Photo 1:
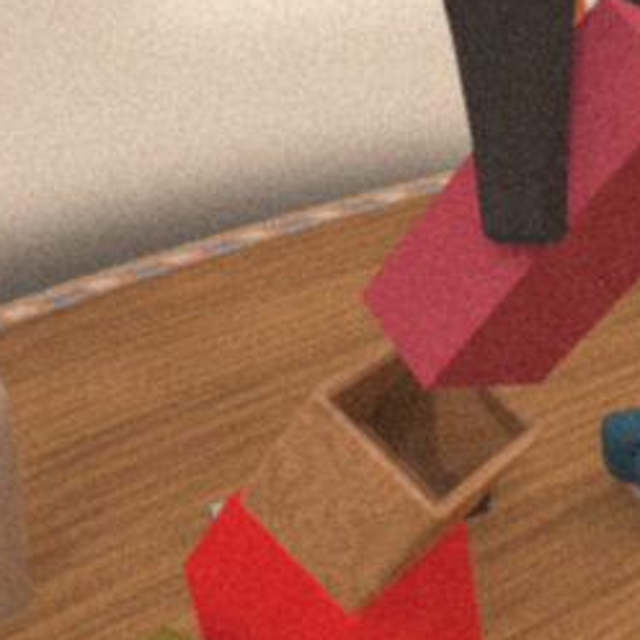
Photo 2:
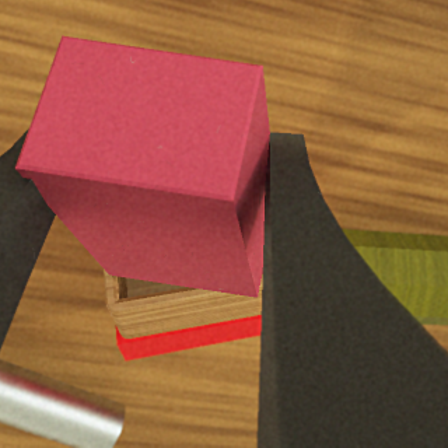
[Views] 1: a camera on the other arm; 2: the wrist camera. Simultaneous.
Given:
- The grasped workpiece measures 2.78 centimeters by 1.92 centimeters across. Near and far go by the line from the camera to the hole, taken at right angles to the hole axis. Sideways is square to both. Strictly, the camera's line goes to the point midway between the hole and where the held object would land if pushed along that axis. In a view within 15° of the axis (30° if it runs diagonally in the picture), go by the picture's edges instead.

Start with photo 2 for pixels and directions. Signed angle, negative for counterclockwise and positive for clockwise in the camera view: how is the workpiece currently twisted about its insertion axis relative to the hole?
20°

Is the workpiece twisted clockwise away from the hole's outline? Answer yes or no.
Yes

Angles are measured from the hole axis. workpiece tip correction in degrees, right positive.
-5

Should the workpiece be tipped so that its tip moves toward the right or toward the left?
Its tip should move toward the left.

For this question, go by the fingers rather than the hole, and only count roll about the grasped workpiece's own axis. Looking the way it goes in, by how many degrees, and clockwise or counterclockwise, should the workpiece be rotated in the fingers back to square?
It should be rotated 8° counterclockwise back to square.

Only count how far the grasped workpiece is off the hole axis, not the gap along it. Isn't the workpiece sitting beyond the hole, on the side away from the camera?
No

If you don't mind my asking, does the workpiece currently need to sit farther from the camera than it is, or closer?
farther
